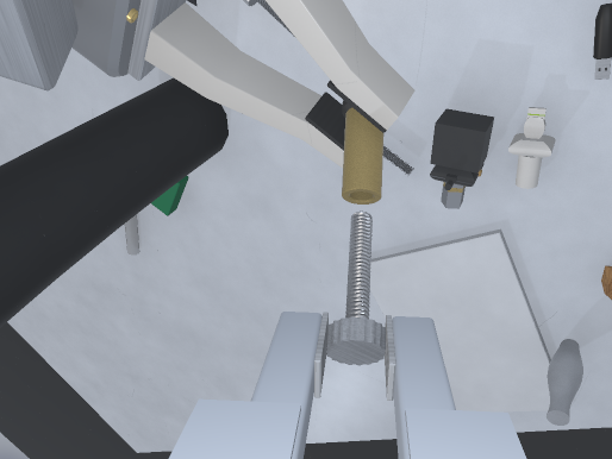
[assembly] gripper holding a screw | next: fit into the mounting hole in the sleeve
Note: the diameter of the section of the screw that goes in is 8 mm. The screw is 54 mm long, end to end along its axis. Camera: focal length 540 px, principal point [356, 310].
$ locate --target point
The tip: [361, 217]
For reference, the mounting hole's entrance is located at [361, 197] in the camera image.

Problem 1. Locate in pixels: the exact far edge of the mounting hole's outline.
[361, 201]

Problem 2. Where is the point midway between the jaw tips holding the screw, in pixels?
[356, 329]

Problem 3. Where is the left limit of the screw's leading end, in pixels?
[351, 217]

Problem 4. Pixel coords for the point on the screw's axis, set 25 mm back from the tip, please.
[359, 275]

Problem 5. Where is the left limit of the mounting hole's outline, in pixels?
[349, 196]

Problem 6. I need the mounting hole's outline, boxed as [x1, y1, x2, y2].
[349, 192, 373, 201]

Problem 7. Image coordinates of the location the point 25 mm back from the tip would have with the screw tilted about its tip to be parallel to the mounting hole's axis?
[358, 284]

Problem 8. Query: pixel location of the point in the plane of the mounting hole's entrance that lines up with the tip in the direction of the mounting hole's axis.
[362, 193]

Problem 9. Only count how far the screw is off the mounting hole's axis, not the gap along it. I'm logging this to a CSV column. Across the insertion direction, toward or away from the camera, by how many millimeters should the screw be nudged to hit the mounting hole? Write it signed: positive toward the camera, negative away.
-3.8

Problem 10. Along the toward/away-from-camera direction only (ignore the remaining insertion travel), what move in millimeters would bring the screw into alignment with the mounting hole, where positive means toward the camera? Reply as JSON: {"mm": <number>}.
{"mm": -3.8}

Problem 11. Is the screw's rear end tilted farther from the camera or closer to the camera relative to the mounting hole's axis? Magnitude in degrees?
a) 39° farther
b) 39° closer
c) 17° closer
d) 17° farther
c

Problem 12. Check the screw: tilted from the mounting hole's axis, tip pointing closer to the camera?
no

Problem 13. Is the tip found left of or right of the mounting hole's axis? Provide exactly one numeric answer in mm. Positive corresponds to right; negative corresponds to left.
0.4
